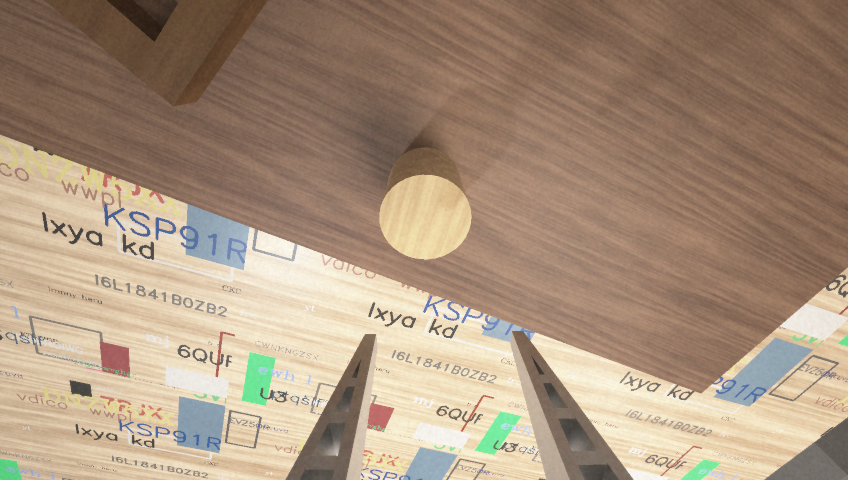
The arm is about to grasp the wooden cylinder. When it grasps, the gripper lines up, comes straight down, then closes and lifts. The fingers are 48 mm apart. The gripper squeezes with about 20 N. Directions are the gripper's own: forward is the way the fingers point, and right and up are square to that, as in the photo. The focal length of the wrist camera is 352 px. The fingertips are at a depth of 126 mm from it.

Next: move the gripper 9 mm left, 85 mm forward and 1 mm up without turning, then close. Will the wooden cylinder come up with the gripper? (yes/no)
no

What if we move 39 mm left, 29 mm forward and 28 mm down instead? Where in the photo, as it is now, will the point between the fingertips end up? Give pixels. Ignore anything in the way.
(357, 342)

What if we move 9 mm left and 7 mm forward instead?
(418, 326)

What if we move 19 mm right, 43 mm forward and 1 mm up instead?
(480, 271)

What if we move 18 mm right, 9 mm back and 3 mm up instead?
(498, 349)

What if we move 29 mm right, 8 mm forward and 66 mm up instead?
(540, 145)

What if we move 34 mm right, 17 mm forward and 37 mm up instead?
(537, 222)

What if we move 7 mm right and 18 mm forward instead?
(459, 308)

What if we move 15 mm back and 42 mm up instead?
(447, 260)
